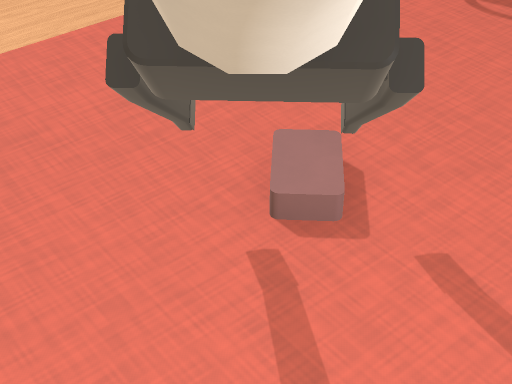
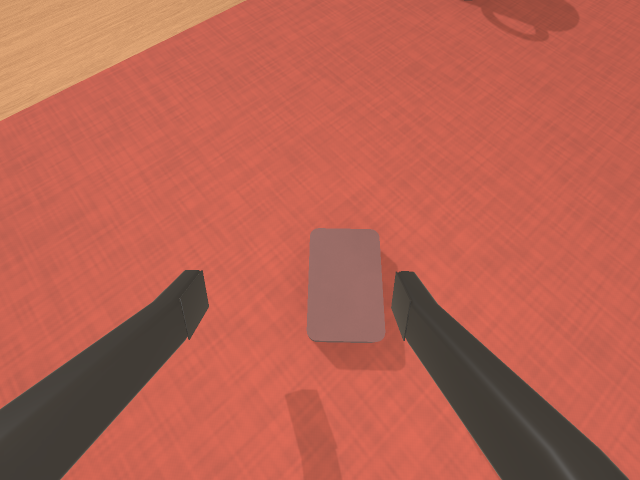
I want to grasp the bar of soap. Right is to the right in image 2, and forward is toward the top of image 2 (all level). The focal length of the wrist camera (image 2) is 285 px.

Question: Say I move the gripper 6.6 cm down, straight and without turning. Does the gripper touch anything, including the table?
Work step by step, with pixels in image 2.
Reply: Path of the gripper's tip: (299, 289) to (305, 308)
Height above the table: 7.2 cm to 0.6 cm
After 4.0 cm, a finger hits the bar of soap at (384, 316).
Answer: Yes.

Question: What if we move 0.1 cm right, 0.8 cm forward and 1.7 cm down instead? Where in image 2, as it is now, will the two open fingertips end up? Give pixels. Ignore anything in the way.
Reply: (220, 281) and (386, 282)

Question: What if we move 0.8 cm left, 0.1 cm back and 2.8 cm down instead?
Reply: (209, 300) and (369, 301)

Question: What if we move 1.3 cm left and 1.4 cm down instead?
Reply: (192, 294) and (364, 295)

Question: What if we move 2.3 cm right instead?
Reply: (251, 288) and (438, 290)

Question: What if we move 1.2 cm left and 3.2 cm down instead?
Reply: (206, 299) and (362, 300)

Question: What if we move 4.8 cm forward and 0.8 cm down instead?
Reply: (222, 213) and (382, 214)

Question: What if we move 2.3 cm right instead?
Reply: (251, 288) and (438, 290)
